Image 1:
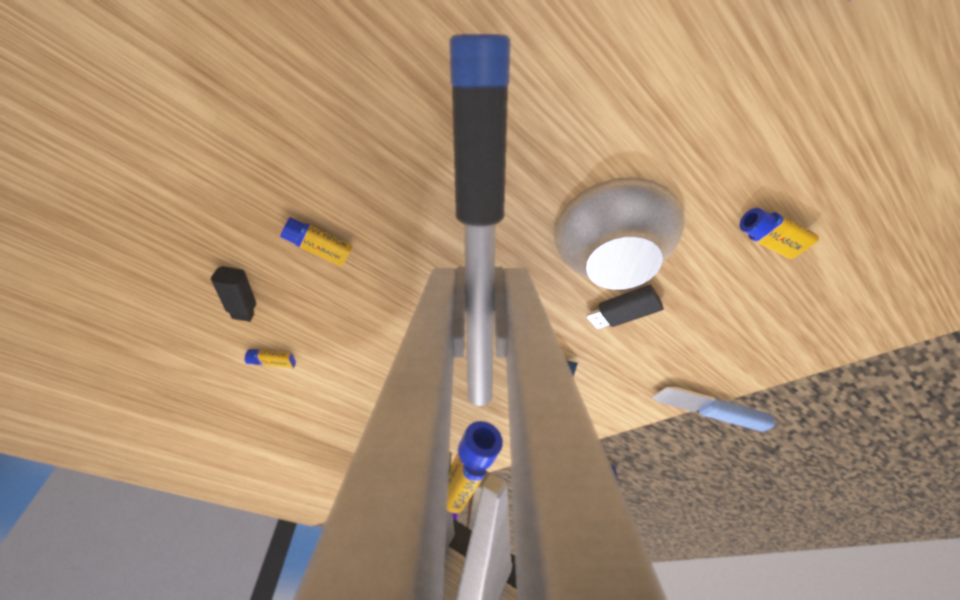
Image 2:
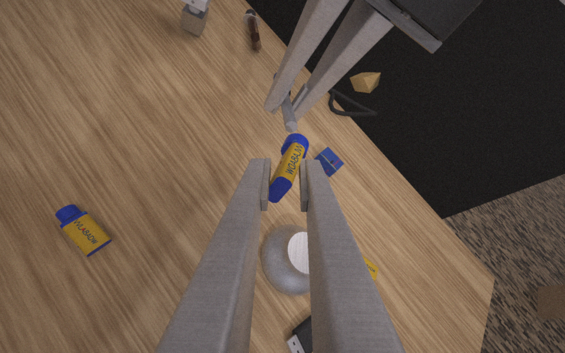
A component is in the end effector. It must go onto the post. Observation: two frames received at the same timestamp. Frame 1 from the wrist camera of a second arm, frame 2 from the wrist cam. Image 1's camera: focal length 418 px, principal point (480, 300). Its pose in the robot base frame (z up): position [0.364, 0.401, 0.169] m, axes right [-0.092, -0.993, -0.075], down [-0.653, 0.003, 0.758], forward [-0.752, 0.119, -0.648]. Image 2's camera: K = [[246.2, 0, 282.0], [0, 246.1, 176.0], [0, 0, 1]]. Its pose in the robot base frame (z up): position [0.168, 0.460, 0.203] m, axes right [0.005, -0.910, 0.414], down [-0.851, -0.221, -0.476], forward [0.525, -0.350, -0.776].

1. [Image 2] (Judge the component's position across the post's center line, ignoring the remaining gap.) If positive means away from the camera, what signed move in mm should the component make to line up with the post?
-1 mm
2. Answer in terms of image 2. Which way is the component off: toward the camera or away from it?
Away from the camera, 1 mm.
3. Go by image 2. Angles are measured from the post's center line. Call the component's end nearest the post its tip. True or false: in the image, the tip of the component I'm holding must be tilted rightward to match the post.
False
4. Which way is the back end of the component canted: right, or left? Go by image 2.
It's canted left.
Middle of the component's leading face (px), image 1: (484, 438)
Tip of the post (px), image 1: (480, 396)
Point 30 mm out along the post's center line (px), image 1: (479, 470)
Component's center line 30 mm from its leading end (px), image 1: (458, 483)
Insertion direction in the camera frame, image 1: [0.00, -0.87, -0.49]
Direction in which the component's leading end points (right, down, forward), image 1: [0.28, -0.72, -0.63]
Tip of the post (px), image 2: (291, 127)
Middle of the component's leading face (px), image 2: (297, 143)
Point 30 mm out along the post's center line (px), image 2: (298, 158)
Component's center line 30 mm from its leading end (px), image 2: (280, 183)
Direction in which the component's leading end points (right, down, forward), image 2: [0.26, -0.63, 0.73]
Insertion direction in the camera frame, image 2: [-0.08, -0.62, 0.78]
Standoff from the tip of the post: 16 mm
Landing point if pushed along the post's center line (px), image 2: (293, 128)
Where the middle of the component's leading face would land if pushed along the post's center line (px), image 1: (484, 396)
